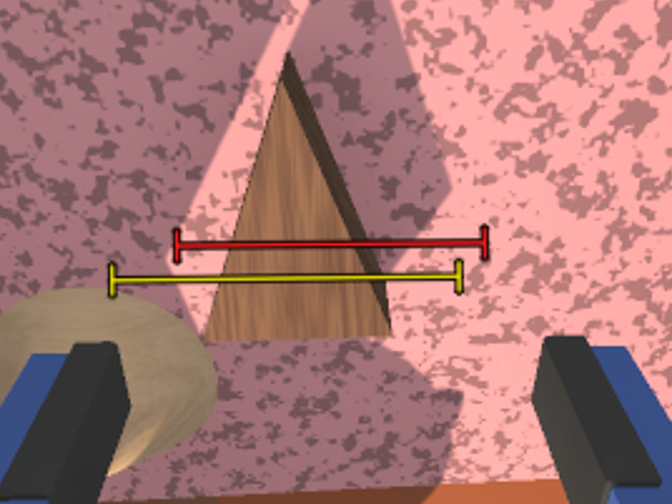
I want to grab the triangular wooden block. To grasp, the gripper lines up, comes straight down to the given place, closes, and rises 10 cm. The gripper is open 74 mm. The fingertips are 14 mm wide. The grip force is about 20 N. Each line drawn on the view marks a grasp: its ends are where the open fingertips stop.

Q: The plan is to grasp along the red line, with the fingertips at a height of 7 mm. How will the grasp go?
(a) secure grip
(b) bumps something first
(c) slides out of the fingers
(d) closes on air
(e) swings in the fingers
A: a
